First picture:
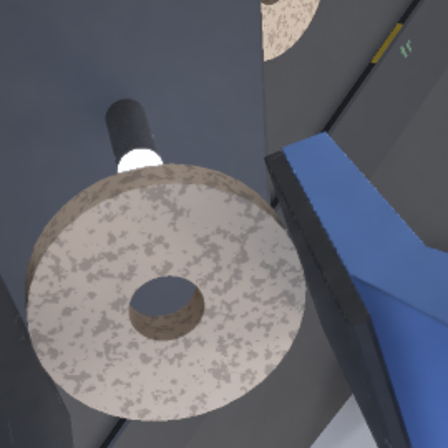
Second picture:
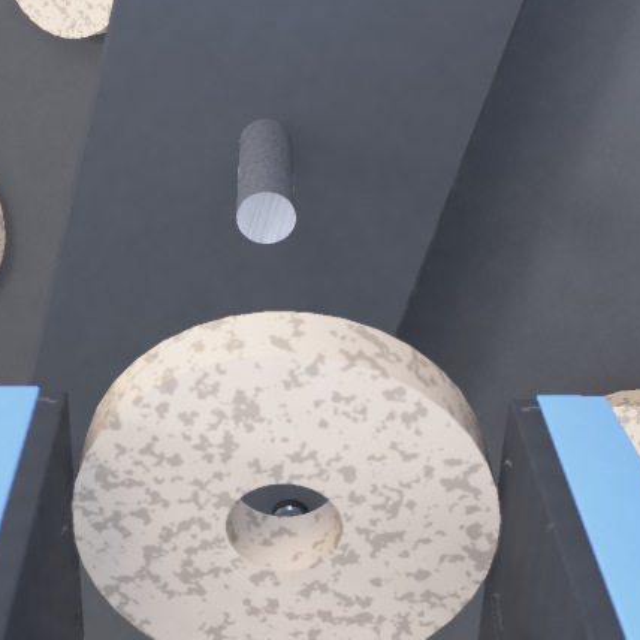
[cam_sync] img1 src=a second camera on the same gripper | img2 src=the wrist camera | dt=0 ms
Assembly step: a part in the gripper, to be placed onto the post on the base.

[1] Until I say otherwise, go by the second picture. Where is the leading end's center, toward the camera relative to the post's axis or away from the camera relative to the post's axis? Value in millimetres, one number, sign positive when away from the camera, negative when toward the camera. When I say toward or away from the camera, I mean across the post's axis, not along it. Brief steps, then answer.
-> The second picture: leading end at [284, 475], post at [266, 218]
The first picture: leading end at [159, 284], post at [140, 169]
Let g be the gap along the axis, d the offset away from the second picture's camera, and s the offset to the right in the second picture
s ≈ 1.3 mm
In the second picture it looks 19.7 mm out along the axis: 0.51 g + 0.86 d - 0.01 s = 19.7
In the first picture it looks 13.4 mm out along the axis: 0.46 g - 0.88 d + 0.11 s = 13.4
Solving: g = 34.0 mm, d = 2.7 mm
Answer: 2.7
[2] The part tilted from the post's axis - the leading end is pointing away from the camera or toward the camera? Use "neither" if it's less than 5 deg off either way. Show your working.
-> If it were straight, the part would be seen about 44° from end-on
It's seen about 44° from end-on
Its rear end leans 44 - 44 = 0°
Answer: neither
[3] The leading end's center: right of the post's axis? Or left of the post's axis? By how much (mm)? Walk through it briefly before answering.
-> Leading end at [284, 475], post at [266, 218]
Gap along the axis ≈ 34.0 mm
Pushed straight on, it lands at [278, 241]
Its miss has a component of 11.7 px right
Scale that way ≈ 9.33 px/mm
Offset = 11.7 / 9.33 = 1.3 mm
Answer: Right, 1.3 mm
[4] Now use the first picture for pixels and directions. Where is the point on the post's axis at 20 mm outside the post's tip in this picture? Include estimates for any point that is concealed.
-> [160, 239]
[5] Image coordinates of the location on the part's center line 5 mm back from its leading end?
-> [166, 308]
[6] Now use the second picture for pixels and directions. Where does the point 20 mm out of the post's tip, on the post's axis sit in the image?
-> [266, 333]
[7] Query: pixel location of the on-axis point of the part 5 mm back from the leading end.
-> [284, 526]
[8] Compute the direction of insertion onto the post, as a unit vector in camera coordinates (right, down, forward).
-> [0.02, -0.38, 0.92]
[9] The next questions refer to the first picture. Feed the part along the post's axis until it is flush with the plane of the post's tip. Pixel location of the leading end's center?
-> [124, 156]
